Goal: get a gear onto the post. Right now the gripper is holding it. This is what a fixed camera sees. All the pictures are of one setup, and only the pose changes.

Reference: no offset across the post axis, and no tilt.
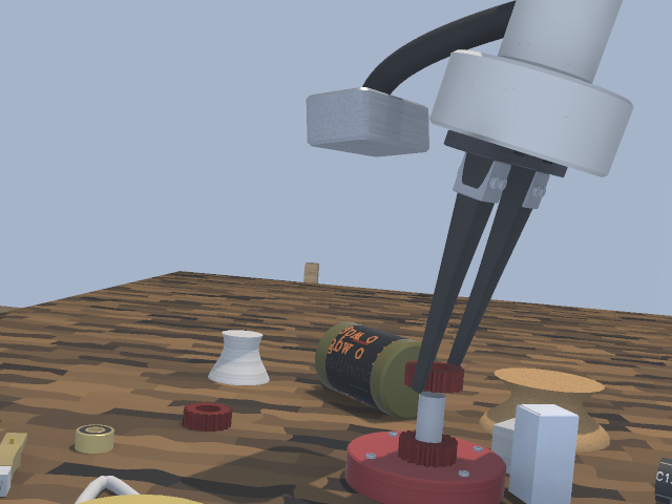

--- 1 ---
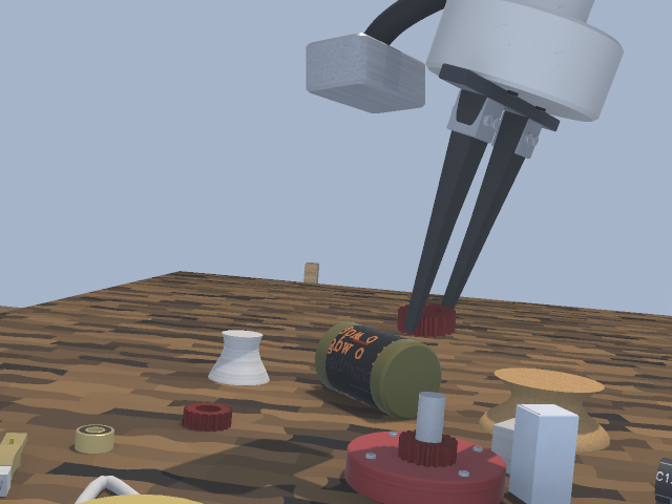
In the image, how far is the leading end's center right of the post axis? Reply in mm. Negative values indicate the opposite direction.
-6
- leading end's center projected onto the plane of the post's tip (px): (420, 390)
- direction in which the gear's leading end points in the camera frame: [0.00, 0.98, 0.18]
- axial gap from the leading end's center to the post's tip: 29 mm

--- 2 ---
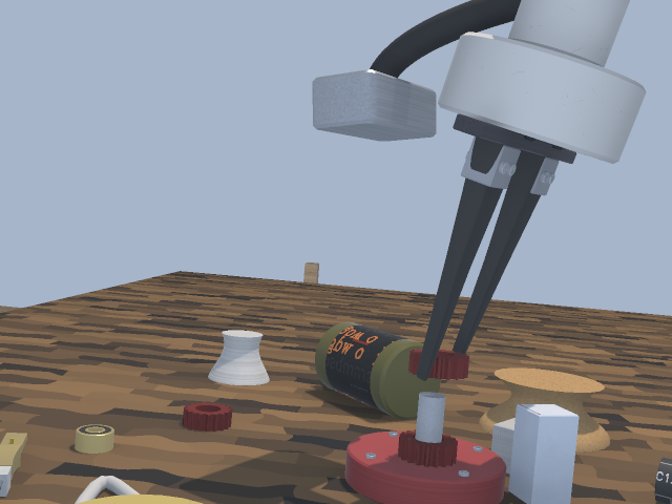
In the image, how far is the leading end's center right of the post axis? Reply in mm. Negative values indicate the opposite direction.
+2
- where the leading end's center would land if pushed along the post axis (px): (436, 396)
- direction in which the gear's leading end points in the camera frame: [-0.07, 1.00, 0.03]
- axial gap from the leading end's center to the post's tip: 11 mm

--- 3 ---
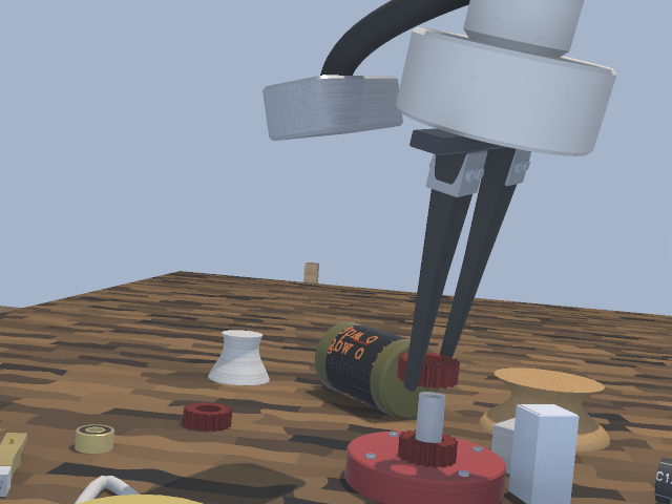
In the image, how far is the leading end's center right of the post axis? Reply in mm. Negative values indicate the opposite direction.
-3
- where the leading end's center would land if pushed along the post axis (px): (425, 400)
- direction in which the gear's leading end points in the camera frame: [-0.09, 0.99, 0.13]
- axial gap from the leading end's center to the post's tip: 10 mm

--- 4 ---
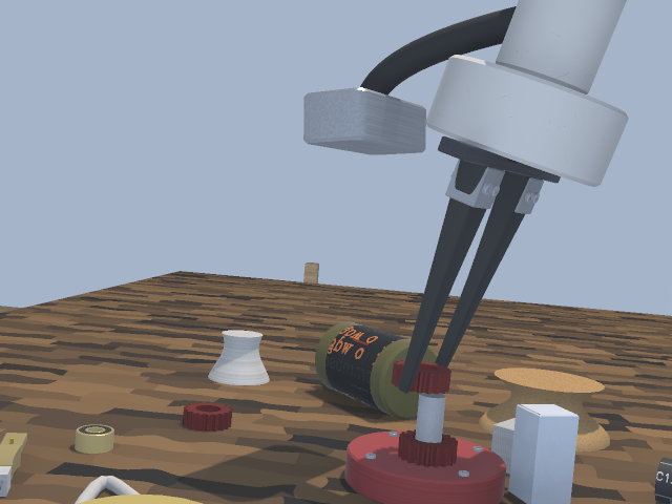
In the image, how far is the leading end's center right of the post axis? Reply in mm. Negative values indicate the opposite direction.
-6
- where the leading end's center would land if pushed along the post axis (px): (419, 391)
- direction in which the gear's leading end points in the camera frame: [-0.12, 0.99, 0.07]
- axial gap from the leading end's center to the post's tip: 3 mm
